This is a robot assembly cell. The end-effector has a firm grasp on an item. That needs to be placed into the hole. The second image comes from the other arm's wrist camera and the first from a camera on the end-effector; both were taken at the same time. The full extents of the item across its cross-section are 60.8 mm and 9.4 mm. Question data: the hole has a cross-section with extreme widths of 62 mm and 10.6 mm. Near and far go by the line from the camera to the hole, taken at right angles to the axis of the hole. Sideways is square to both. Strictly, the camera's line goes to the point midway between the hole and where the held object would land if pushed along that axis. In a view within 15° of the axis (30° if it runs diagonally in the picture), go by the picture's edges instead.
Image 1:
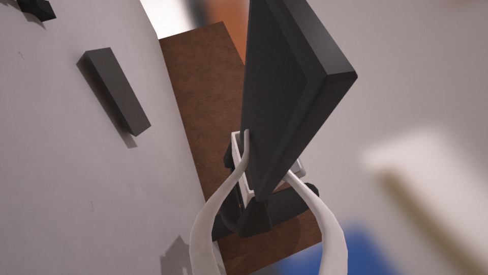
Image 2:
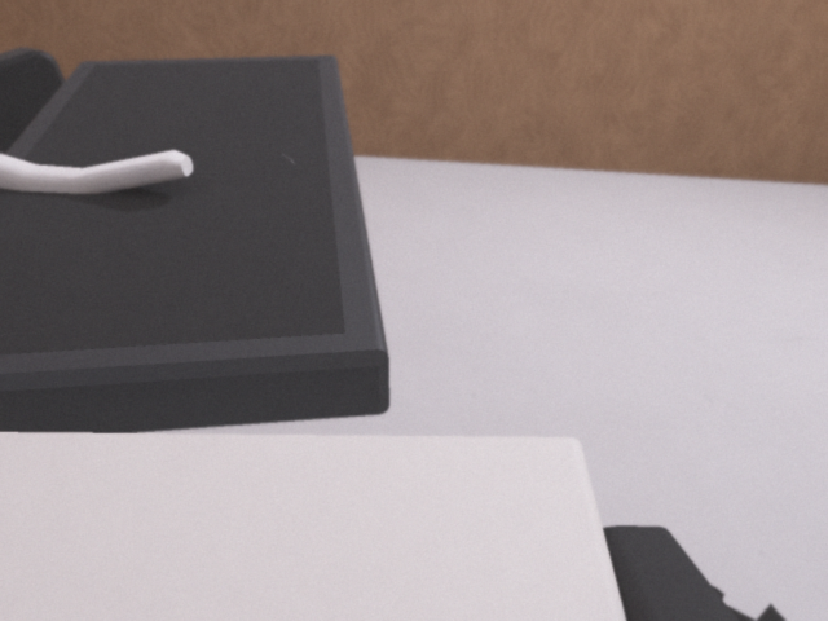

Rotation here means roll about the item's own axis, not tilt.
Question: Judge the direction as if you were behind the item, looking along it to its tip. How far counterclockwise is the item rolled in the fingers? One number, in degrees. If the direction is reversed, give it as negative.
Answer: 13.4
